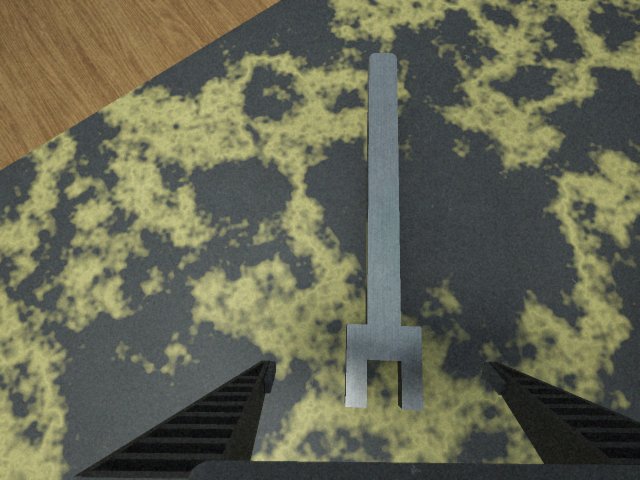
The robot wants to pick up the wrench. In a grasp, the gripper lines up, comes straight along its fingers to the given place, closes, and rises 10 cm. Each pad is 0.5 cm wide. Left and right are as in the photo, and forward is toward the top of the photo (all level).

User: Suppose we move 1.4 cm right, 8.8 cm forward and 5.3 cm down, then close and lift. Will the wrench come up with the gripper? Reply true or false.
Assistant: true

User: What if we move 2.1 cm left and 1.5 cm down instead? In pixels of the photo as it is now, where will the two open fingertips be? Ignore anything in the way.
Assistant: (233, 362) and (418, 363)
